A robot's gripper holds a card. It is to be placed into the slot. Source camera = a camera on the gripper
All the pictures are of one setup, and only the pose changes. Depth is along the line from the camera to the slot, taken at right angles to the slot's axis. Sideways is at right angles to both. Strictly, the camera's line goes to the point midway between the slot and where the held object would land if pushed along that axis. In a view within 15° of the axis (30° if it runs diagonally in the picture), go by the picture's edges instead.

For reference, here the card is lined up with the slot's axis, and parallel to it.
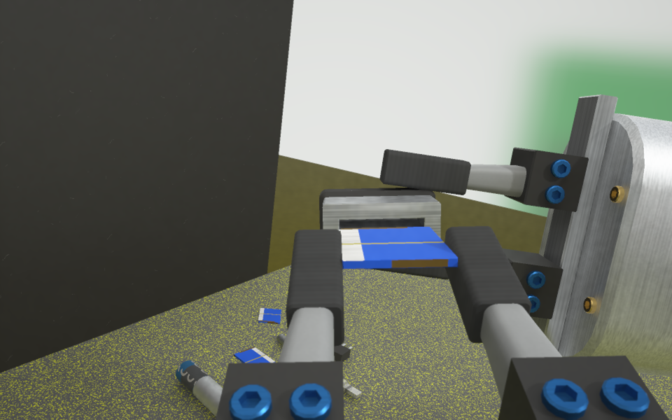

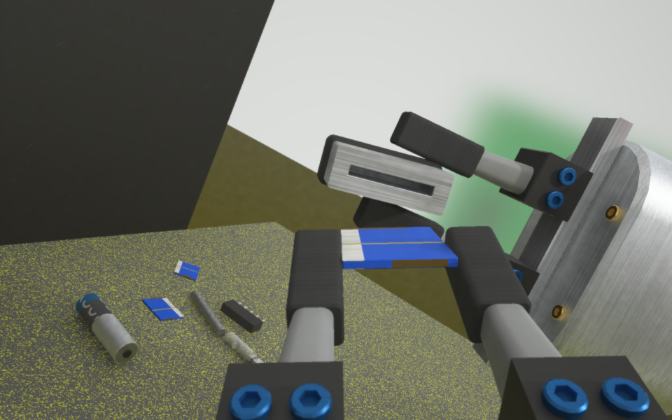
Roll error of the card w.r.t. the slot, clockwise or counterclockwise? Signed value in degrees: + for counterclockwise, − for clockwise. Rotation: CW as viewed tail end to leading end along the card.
16
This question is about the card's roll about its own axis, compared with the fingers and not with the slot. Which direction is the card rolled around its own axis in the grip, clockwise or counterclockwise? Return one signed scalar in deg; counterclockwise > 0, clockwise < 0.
0
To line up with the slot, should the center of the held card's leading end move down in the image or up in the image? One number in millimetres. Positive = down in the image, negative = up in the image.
-12.8

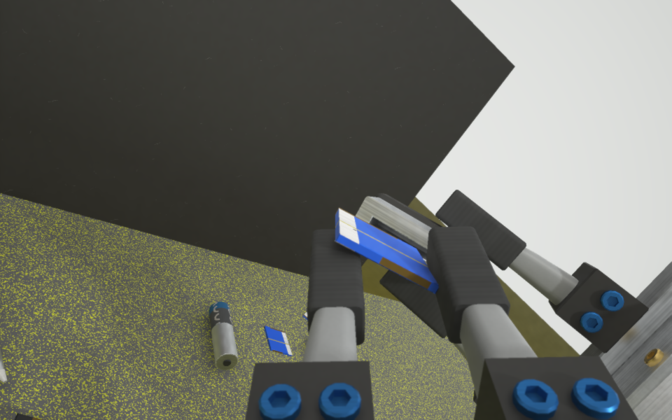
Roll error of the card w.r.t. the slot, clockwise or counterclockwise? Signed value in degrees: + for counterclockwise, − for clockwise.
0
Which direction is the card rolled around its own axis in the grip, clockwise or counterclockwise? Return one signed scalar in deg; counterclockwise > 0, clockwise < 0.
-30
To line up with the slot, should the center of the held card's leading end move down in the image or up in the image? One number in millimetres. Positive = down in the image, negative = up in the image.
3.7

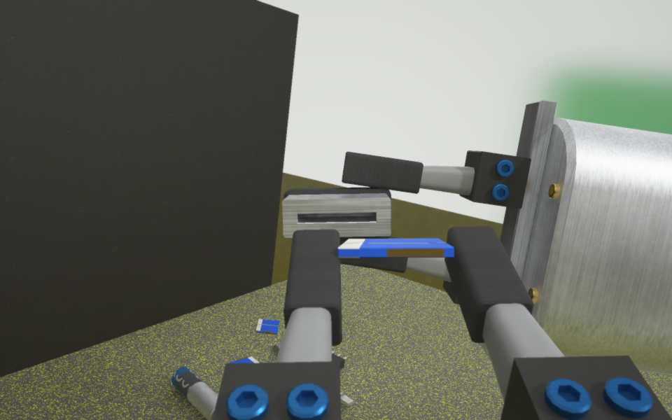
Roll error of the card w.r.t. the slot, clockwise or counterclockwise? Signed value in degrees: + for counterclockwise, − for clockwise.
0
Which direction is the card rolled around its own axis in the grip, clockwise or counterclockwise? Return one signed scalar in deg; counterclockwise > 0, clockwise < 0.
0
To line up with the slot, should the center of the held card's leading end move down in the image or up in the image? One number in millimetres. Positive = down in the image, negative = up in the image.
-3.3

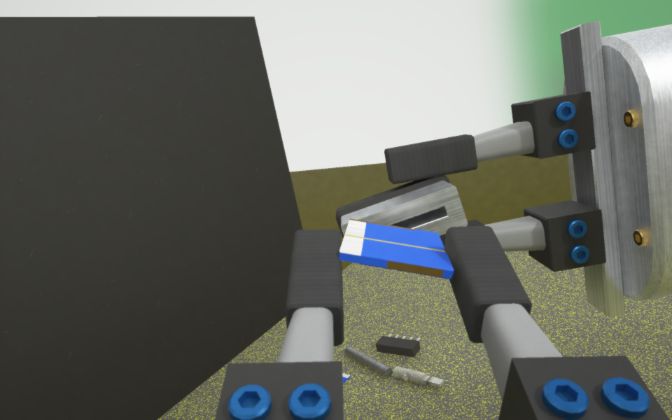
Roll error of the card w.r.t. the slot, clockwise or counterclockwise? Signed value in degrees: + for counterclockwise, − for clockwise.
-28
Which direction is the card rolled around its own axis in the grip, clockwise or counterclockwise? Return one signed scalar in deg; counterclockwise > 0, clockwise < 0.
-9
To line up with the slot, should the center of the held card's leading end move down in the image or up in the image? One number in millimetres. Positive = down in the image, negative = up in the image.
0.3

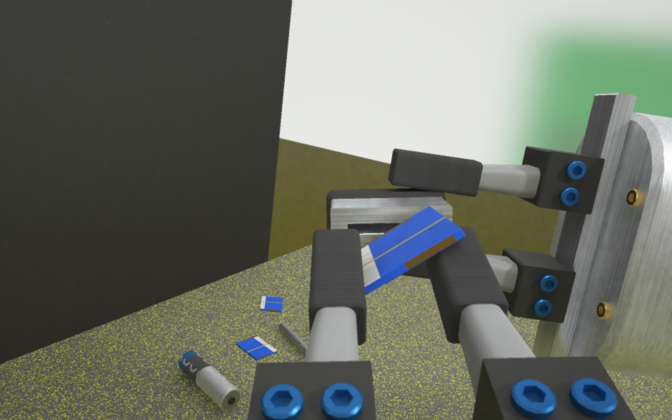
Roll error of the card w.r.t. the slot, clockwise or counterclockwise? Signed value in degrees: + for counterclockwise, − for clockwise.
30
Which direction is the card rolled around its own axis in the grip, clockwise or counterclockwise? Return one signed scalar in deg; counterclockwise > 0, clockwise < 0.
30
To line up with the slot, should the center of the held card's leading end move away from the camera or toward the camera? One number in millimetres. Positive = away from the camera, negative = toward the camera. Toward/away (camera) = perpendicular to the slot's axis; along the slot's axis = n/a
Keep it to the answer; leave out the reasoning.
0.3
